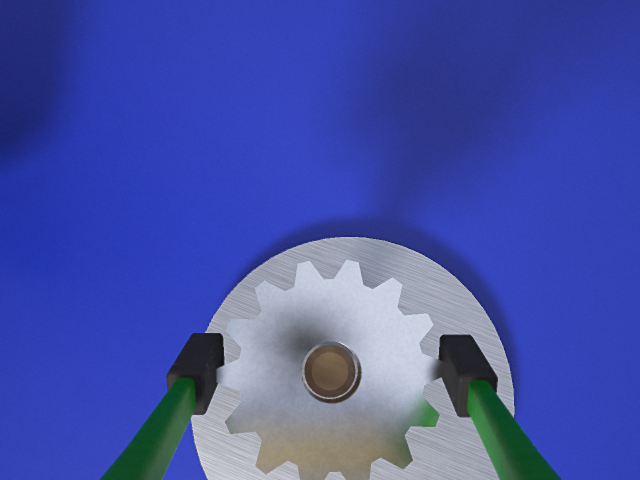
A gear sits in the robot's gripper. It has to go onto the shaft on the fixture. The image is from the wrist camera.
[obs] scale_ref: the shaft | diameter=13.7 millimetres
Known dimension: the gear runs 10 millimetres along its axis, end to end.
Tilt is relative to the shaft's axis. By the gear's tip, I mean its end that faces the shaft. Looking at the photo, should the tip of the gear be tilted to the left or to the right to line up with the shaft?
To the right.
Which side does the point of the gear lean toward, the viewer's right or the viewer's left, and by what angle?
The viewer's left, 3°
